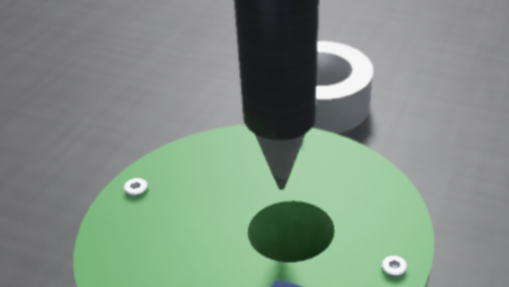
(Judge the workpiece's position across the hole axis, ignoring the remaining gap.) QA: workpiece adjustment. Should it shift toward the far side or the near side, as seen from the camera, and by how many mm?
Near side, 3.2 mm
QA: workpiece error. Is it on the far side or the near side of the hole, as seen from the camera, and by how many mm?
Far side, 3.2 mm
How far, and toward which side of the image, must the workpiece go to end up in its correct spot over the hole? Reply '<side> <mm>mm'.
right 1.7mm
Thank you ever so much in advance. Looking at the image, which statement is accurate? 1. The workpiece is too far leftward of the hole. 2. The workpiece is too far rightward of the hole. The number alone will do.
1
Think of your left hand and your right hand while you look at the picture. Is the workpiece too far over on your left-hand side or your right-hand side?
It's too far over on the left-hand side.
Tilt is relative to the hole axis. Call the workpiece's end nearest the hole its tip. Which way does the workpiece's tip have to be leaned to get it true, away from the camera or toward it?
Toward
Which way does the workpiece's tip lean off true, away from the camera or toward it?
Away
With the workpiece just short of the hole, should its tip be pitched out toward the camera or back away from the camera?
Out toward the camera
